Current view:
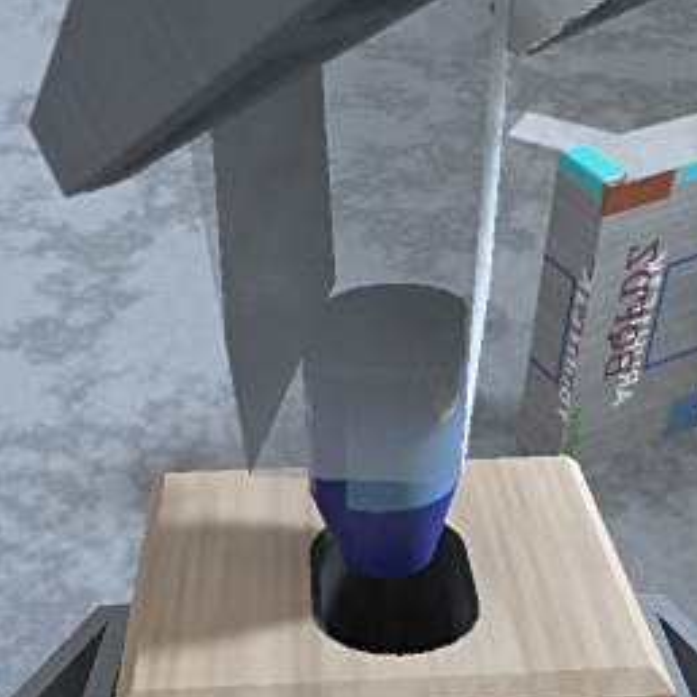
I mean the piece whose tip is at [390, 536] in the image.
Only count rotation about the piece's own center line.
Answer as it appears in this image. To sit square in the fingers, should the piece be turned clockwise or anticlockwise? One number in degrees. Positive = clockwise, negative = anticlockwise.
32

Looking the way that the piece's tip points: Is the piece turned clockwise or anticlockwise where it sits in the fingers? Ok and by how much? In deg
anticlockwise, 32 deg

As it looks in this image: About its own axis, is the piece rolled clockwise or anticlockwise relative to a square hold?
anticlockwise

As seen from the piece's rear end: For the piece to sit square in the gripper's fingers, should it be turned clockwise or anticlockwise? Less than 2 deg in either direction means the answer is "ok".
clockwise
